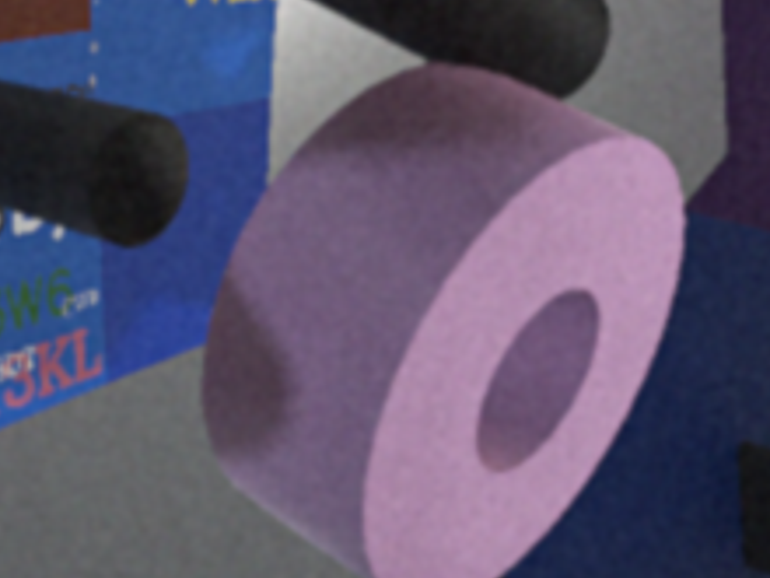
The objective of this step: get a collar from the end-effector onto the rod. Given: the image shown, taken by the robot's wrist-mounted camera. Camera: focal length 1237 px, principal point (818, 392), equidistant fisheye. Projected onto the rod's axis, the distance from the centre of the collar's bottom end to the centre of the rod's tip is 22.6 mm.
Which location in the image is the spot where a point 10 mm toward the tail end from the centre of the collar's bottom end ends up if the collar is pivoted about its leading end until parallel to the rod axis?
(482, 321)
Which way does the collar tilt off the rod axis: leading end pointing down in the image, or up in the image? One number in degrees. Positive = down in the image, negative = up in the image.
-11
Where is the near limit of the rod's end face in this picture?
(106, 169)
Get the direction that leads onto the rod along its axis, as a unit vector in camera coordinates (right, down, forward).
[-0.93, -0.26, 0.26]
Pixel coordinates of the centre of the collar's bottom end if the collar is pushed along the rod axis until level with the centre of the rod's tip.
(193, 235)
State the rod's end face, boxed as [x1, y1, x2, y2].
[103, 123, 188, 239]
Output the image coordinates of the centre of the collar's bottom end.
(382, 291)
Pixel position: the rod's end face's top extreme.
(164, 125)
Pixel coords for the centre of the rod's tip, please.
(147, 182)
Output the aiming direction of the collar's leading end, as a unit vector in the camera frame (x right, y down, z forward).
[-0.87, -0.45, 0.22]
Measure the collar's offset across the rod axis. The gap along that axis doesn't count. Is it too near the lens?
No
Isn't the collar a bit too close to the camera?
No
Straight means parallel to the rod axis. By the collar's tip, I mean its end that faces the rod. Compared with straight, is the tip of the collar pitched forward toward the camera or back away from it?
The tip is pitched forward toward the camera.
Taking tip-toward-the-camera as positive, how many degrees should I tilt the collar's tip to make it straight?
-2 degrees
